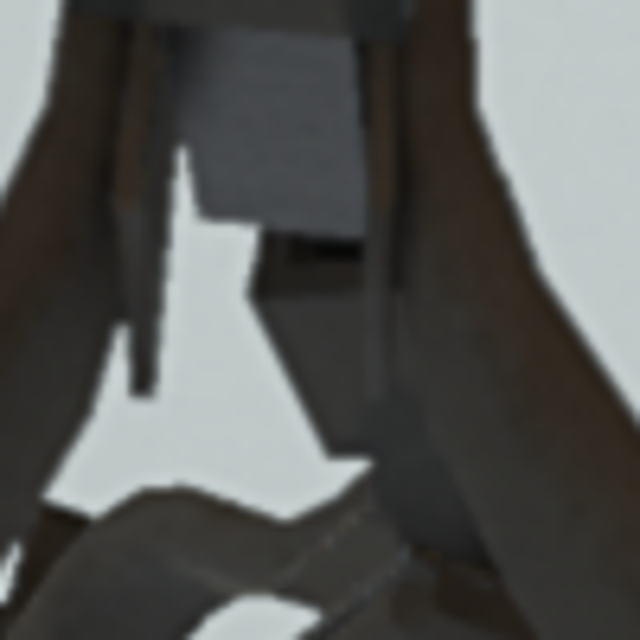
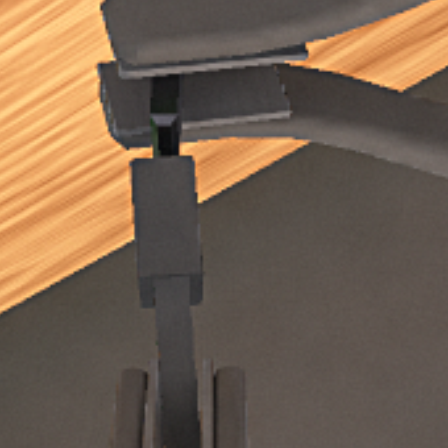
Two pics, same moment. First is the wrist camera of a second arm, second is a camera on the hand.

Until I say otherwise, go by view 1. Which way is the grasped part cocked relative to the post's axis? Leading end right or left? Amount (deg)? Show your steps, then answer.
Leading end at [375, 231]
10 mm back along its center line: [419, 335]
If it were straight, that would be at [383, 319]
The difference has a component of 34.1 px right
At about 16.77 px/mm, that's 34.1 / 16.77 = 2.0 mm
Its rear end leans asin(2.0 / 10) = 12° that way, so its leading end points left
Answer: 12° left
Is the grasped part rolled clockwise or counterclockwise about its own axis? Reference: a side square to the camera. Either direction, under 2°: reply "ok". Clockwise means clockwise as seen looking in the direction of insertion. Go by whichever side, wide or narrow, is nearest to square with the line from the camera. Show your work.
Across its leading end, its midline runs from [253, 239] to [500, 224]
Square to the camera, that would run from [256, 283] to [494, 181]
So it's rolled about 26° counterclockwise
Answer: counterclockwise
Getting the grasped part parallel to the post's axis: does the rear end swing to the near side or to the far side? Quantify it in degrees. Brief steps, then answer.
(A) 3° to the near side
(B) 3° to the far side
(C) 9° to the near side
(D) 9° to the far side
Leading end at [375, 231]
10 mm back along its center line: [419, 335]
If it were straight, that would be at [383, 319]
The difference has a component of 23.2 px to the near side
At about 14.71 px/mm, that's 23.2 / 14.71 = 1.6 mm
Its rear end leans asin(1.6 / 10) = 9° that way, so its leading end points to the far side
Answer: D
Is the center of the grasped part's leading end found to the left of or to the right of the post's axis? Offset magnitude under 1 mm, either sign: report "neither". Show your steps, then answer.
Leading end at [375, 231], post at [289, 210]
Gap along the axis ≈ 2.1 mm
Pushed straight on, it lands at [373, 212]
Its miss has a component of 83.8 px right
Scale that way ≈ 17.8 px/mm
Offset = 83.8 / 17.8 = 4.7 mm
Answer: right
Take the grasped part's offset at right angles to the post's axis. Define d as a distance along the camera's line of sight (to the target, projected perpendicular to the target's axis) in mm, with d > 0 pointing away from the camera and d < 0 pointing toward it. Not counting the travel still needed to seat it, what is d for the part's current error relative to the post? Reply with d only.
-0.7
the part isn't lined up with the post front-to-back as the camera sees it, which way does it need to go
back, away from the camera
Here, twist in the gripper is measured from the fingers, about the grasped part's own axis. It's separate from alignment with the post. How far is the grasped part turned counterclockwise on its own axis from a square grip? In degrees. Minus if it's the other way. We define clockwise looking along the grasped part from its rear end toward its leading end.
-3
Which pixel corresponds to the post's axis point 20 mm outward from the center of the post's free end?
[312, 380]
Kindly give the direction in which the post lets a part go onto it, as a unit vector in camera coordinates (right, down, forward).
[-0.04, -0.59, -0.81]
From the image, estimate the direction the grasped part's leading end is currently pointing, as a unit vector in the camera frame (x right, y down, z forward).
[-0.26, -0.67, -0.70]
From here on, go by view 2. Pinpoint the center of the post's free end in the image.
[165, 143]
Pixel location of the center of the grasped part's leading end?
[162, 178]
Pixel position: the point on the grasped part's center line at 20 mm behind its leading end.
[173, 316]
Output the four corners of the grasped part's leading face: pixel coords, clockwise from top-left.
[129, 158], [194, 153], [193, 196], [134, 200]
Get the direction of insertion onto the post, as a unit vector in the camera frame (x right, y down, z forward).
[0.03, -0.90, 0.44]
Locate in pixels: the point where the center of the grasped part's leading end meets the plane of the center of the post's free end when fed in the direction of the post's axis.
[163, 165]
